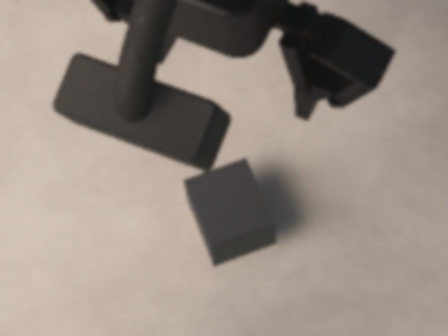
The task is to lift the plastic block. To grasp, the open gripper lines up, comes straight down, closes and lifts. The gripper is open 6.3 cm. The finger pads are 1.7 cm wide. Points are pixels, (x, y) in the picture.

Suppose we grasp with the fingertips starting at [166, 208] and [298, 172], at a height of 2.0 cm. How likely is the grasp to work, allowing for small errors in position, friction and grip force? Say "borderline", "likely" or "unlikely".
borderline
